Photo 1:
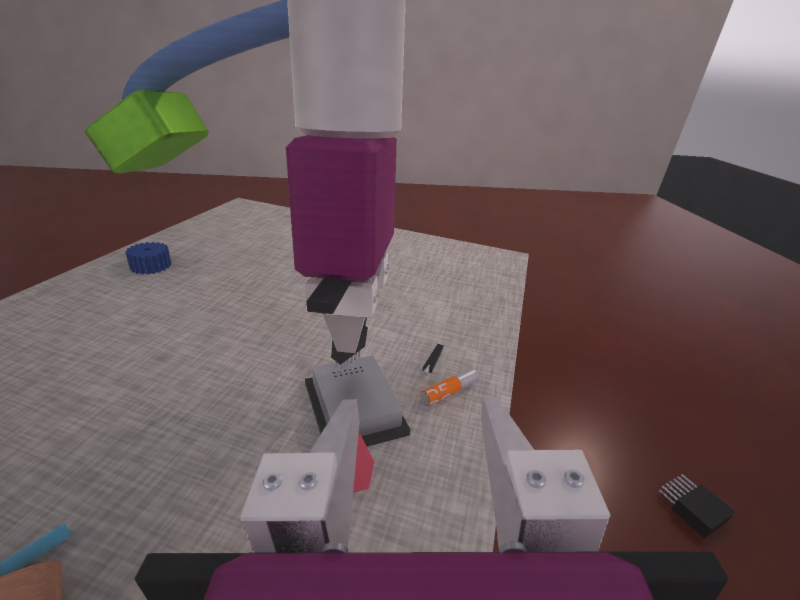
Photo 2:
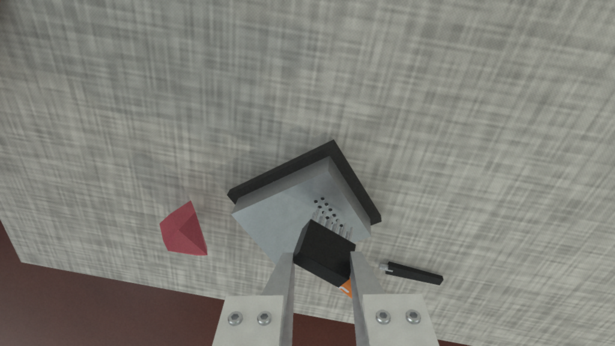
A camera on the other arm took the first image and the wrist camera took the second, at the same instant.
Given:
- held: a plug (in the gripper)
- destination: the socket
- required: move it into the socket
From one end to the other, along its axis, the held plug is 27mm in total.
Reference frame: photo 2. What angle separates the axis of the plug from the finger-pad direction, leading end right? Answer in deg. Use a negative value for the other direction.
14
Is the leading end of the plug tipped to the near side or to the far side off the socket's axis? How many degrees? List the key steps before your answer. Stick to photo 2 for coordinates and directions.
Leading end at (333, 220)
20 mm back along its center line: (323, 256)
If it were straight, that would be at (330, 254)
The difference has a component of 3.6 px to the far side
At about 1.79 px/mm, that's 3.6 / 1.79 = 2.0 mm
Its back end leans asin(2.0 / 20) = 6° that way, so its leading end points to the near side
Final answer: near side, 6°
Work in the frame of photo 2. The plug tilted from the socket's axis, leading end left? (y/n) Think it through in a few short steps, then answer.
Leading end at (333, 220)
20 mm back along its center line: (323, 256)
If it were straight, that would be at (330, 254)
The difference has a component of 7.4 px left
At about 2.55 px/mm, that's 7.4 / 2.55 = 2.9 mm
Its back end leans asin(2.9 / 20) = 8° that way, so its leading end points right
Final answer: no
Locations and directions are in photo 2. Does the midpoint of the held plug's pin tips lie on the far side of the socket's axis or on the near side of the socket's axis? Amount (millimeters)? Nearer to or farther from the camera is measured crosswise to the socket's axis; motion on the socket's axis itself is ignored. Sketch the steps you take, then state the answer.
Photo 2: leading end at (333, 220), socket at (328, 214)
Photo 1: leading end at (347, 362), socket at (348, 371)
Let g be the gap along the axis, d the offset away from photo 2's camera, and s the offset to the right in photo 2
s ≈ 2.2 mm
In photo 2 it looks 2.6 mm out along the axis: 0.64 g + 0.77 d - 0.01 s = 2.6
In photo 1 it looks 6.0 mm out along the axis: 0.76 g - 0.18 d + 0.63 s = 6.0
Solving: g = 5.7 mm, d = -1.4 mm
Final answer: near side, 1.4 mm
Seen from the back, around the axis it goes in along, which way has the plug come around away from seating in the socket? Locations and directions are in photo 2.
Counterclockwise
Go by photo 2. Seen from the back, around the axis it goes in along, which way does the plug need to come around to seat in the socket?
Clockwise
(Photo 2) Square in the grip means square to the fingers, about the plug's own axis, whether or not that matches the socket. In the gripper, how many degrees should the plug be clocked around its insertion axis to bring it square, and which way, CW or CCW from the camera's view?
30° CCW
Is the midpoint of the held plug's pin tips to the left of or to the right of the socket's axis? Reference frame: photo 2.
right
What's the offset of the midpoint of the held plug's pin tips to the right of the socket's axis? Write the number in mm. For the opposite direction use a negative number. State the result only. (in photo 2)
2.2
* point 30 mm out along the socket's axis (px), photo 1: (349, 333)
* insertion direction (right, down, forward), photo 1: [-0.08, 0.86, 0.51]
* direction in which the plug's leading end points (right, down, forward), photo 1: [-0.15, 0.75, 0.64]
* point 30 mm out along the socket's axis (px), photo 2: (324, 264)
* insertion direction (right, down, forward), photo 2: [0.11, -0.54, 0.83]
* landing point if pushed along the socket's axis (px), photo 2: (333, 212)
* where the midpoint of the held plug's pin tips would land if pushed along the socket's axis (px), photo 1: (347, 368)
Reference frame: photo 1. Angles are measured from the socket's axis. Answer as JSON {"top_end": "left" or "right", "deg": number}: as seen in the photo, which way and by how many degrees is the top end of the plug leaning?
{"top_end": "right", "deg": 3}
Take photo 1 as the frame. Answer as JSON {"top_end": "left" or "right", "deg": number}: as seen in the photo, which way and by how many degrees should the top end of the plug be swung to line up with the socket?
{"top_end": "left", "deg": 3}
